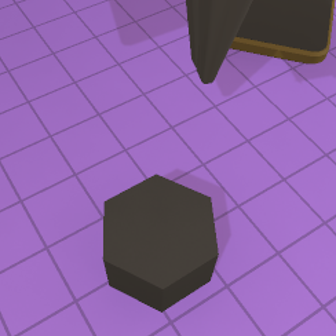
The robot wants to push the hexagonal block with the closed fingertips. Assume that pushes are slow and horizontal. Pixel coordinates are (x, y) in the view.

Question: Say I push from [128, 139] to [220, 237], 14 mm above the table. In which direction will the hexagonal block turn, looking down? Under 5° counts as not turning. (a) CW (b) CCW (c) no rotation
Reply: a
